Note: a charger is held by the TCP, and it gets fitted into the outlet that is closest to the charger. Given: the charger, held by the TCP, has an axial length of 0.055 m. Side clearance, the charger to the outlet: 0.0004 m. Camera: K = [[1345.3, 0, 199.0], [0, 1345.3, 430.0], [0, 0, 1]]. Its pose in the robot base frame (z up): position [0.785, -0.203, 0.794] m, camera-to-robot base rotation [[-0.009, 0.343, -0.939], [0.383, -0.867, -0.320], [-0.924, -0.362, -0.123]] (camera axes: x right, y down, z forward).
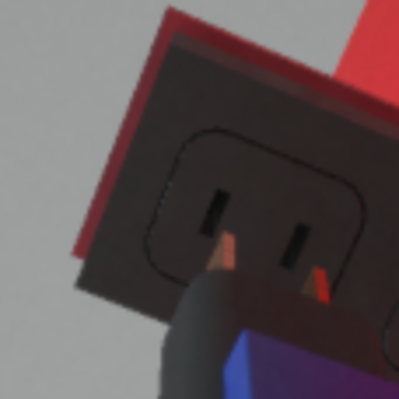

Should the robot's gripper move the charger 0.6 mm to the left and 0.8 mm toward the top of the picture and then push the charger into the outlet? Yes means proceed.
No. Swing the charger's tail end 13.9 degrees toward the top of the picture, pivoting on its tip. Then make that move, and slide it straight in.
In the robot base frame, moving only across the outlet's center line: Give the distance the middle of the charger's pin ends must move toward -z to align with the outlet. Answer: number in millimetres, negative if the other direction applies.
-0.8
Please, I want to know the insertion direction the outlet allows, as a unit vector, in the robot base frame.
[-1.00, 0.00, 0.00]
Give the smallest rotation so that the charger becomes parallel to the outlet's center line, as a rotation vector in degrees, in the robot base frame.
[0, -5, 13]
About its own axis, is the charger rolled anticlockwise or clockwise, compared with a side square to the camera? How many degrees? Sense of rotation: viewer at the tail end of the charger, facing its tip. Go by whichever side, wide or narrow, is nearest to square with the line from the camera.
27.3 degrees clockwise
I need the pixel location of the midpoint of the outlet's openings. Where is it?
(255, 230)
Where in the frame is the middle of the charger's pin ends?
(264, 270)
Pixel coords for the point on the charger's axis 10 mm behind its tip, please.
(266, 307)
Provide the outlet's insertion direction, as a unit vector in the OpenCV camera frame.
[0.01, -0.34, 0.94]
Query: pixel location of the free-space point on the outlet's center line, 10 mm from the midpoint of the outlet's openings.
(257, 244)
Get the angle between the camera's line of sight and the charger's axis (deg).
27.2
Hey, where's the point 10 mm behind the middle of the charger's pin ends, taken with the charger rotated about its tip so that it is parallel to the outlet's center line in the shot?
(267, 289)
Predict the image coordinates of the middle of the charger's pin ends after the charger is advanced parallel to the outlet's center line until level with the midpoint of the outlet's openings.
(258, 235)
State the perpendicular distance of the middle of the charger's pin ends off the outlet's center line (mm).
0.9
